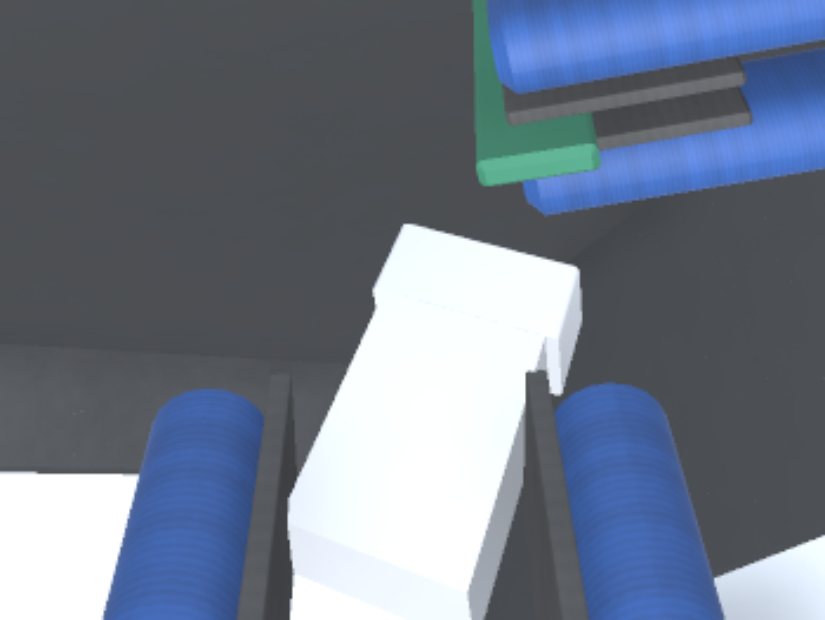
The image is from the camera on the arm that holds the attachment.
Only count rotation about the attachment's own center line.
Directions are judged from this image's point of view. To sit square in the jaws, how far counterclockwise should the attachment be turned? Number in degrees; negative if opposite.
-6
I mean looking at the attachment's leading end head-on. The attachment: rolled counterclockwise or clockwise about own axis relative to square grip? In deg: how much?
clockwise, 6°
